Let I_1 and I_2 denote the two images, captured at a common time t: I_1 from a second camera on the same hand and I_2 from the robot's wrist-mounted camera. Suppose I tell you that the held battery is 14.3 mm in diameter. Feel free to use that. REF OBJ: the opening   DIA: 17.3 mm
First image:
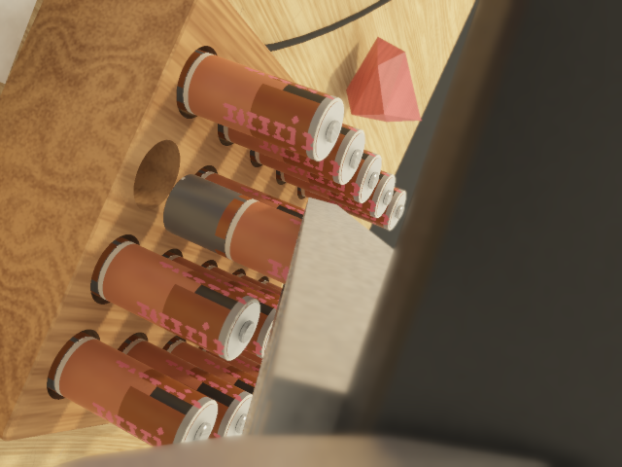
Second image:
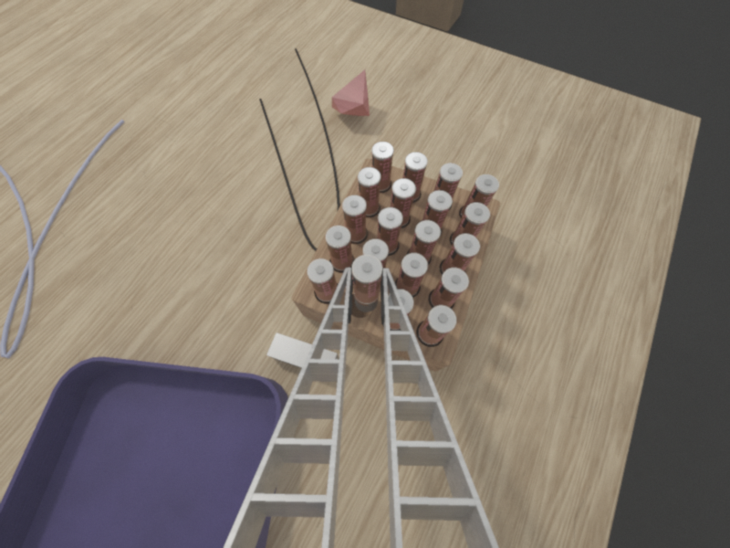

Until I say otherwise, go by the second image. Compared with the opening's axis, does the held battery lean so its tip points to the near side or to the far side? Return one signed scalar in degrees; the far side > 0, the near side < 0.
0
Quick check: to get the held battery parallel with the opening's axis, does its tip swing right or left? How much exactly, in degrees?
0 degrees
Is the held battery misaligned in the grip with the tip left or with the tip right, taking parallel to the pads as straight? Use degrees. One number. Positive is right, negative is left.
0
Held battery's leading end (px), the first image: [181, 202]
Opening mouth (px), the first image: [157, 175]
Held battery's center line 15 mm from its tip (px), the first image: [236, 227]
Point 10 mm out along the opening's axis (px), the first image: [193, 190]
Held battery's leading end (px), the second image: [366, 301]
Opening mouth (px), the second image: [360, 304]
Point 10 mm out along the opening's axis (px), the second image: [360, 299]
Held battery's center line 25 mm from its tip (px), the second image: [366, 286]
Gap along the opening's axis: 7.4 mm
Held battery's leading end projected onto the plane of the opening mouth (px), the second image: [366, 304]
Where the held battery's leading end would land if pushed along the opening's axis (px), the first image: [154, 191]
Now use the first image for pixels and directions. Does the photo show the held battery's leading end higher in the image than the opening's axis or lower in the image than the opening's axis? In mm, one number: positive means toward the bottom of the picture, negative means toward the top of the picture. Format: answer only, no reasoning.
3.7
